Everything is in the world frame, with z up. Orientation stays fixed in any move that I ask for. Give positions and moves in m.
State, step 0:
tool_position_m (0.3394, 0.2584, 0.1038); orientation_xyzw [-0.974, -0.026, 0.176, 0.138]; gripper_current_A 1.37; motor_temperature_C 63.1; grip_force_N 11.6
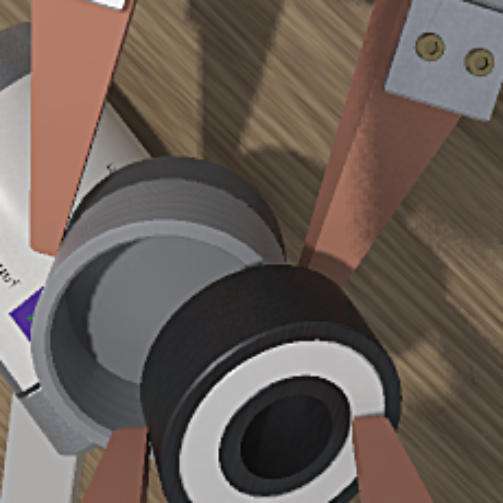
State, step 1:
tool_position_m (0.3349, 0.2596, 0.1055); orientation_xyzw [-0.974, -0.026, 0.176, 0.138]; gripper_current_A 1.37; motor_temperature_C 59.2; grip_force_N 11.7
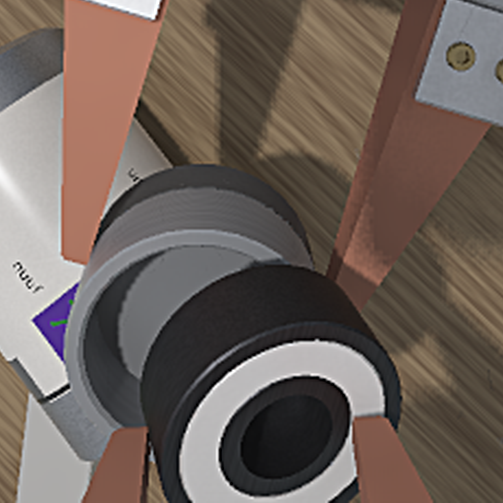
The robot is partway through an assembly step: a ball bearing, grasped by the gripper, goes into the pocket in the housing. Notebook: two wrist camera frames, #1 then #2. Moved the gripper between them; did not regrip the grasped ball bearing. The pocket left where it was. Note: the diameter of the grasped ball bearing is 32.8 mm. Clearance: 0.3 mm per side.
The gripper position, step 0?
(0.3394, 0.2584, 0.1038)
